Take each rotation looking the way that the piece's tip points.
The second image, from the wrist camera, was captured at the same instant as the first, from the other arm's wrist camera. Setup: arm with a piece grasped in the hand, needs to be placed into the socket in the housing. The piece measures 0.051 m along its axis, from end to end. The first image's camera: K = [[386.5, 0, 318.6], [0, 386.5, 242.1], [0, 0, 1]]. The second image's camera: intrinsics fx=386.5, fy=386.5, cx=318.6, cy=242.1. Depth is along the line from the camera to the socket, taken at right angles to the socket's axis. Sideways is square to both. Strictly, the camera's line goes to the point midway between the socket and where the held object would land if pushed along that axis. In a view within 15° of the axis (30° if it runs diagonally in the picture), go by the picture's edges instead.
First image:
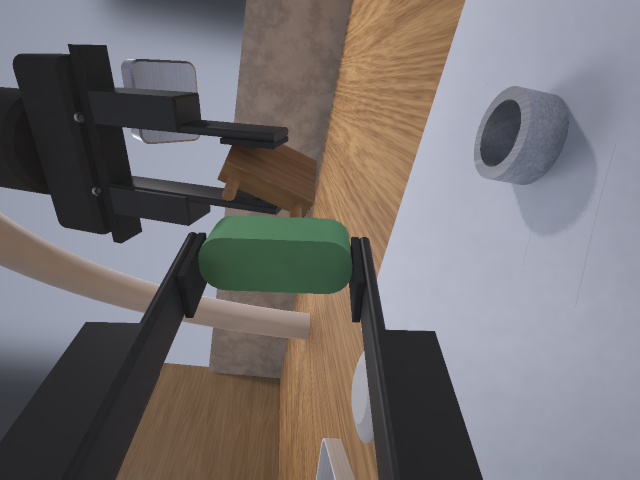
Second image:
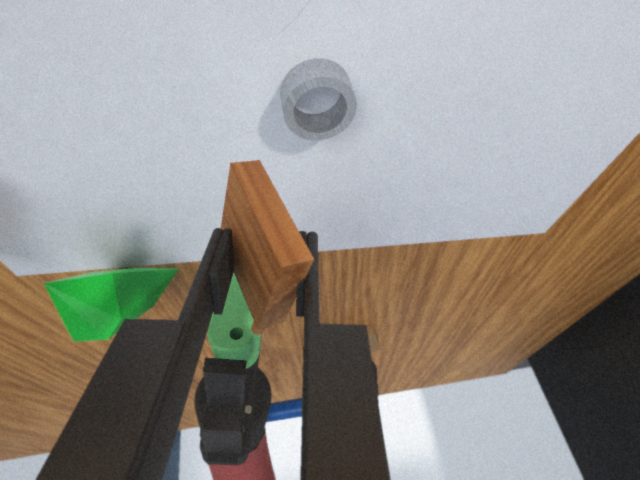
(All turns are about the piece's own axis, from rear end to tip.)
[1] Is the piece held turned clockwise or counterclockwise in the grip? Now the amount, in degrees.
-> Counterclockwise, 27°
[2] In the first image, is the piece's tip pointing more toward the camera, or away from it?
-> Toward
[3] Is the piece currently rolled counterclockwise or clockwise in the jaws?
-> Counterclockwise
